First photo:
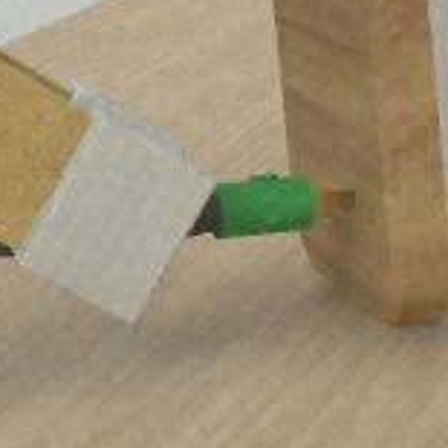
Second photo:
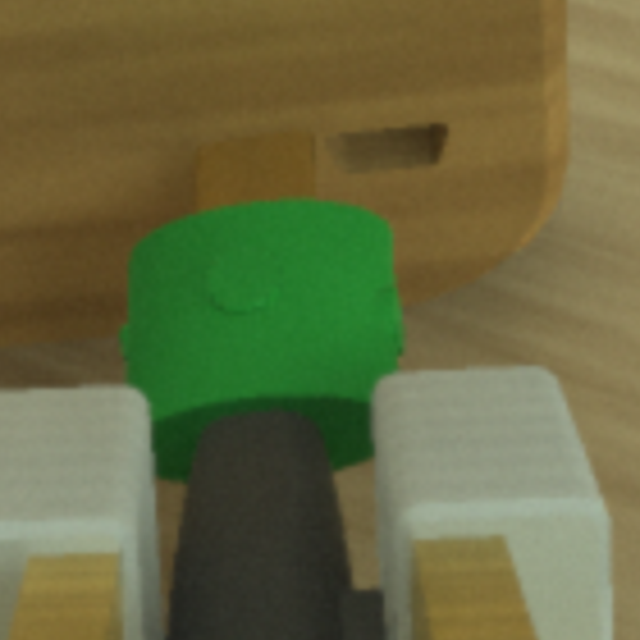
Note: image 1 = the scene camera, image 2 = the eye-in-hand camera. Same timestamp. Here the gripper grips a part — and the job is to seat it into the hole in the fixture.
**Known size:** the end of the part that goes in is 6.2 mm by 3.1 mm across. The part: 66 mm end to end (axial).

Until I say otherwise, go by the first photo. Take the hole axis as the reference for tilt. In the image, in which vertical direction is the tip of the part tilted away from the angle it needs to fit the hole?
Down
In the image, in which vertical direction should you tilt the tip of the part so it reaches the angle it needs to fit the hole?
Up
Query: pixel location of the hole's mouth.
(369, 214)
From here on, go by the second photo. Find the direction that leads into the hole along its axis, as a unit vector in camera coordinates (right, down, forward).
[0.00, -0.79, 0.61]
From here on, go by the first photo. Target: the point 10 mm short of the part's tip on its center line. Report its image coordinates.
(275, 205)
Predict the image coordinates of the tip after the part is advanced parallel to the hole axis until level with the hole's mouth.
(354, 197)
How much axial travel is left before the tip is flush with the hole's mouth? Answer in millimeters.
0.5 mm
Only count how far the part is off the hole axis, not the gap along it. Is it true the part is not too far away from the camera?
No
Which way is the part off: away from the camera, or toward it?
away
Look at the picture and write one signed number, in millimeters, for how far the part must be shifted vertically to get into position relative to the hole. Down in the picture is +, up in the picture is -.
+2.5 mm
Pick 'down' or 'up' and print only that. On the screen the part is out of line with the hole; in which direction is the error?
up
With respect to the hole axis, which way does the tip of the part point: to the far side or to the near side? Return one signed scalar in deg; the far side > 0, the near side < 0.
-1
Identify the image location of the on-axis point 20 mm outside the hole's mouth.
(215, 237)
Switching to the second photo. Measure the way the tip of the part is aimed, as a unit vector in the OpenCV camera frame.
[0.04, -0.77, 0.64]
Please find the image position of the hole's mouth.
(387, 149)
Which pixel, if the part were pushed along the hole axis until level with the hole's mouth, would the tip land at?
(258, 148)
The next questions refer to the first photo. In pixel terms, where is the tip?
(351, 197)
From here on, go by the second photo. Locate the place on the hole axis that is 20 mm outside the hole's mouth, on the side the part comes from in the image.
(416, 477)
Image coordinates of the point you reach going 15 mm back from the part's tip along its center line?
(260, 390)
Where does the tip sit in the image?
(258, 155)
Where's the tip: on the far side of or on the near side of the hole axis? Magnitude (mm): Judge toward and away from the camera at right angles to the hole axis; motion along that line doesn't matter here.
Near side, 0.8 mm
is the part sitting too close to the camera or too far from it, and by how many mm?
too close to the camera, 0.8 mm
